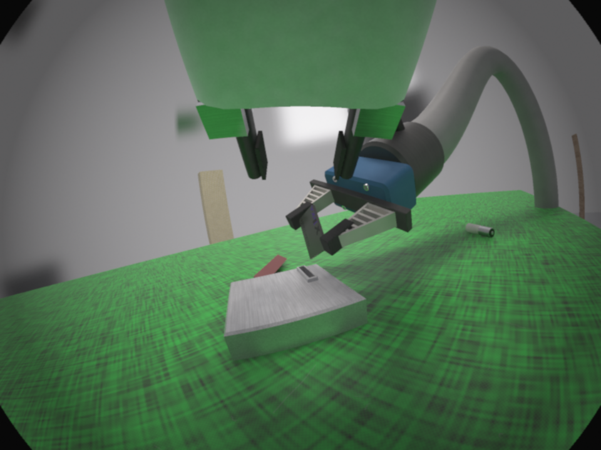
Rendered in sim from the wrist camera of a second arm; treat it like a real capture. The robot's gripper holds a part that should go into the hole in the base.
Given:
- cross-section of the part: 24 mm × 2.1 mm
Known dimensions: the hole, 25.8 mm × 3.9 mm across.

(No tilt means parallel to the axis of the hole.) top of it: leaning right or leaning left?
left
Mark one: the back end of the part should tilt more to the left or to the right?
right
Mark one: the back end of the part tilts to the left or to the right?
left
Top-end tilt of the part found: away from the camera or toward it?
The top end is tilted 26° away from the camera.
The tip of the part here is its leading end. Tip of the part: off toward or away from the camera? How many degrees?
Toward, 26°
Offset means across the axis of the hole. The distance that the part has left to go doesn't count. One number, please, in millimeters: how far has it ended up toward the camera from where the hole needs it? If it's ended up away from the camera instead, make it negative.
-7.6 mm
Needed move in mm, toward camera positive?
7.6 mm
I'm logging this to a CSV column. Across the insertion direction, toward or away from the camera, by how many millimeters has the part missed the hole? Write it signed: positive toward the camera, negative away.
-7.6
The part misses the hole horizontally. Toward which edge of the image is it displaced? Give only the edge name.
right
